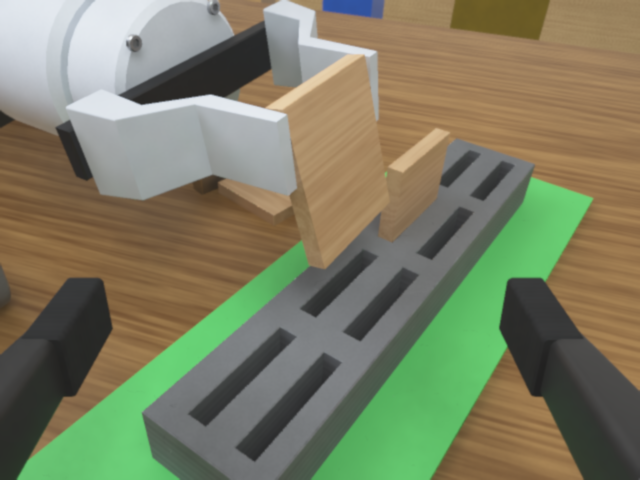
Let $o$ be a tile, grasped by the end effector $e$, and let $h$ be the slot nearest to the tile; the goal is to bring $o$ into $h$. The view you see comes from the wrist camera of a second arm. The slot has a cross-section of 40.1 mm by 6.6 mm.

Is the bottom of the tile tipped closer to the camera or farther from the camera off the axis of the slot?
closer
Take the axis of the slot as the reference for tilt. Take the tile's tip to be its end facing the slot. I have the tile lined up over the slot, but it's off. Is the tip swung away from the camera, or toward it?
Toward the camera.
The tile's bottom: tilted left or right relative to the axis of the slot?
right
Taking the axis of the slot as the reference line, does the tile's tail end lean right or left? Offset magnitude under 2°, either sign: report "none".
left
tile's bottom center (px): (351, 232)
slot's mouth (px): (341, 280)
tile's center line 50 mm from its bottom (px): (319, 83)
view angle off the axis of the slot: 49°
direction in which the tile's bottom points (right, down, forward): [0.21, 0.82, 0.54]
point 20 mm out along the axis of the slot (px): (345, 234)
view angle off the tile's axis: 57°
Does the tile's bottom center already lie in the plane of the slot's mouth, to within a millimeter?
no
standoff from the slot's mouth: 21.8 mm
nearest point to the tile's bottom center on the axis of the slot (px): (346, 230)
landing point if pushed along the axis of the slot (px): (346, 282)
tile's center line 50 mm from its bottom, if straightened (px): (366, 84)
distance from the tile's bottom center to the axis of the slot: 2.0 mm
